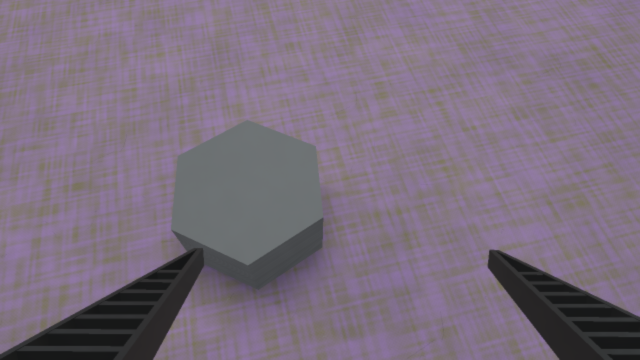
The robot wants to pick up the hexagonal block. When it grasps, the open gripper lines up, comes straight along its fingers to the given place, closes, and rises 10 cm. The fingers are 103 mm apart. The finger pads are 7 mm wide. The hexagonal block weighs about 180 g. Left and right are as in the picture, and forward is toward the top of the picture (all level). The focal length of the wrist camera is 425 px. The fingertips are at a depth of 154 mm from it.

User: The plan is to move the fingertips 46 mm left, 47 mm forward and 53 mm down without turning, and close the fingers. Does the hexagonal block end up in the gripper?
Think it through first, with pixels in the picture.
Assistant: Open fingertips: (151, 206) and (347, 207)
Their height above the table: 33 mm
Way in: clear.
The fingers overlap it by 14 mm from their tips.
Width at the pads: 76 mm
Once gripped, the pads press on it head-on.
Weight: about 180 g
Center of mass: (252, 203)
The pads can hold that.
Answer: Yes.

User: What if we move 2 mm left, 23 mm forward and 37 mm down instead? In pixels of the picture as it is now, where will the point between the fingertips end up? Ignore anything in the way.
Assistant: (336, 237)

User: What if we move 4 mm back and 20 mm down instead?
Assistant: (344, 285)

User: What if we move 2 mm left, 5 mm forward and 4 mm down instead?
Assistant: (340, 247)

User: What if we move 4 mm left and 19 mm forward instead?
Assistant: (333, 210)
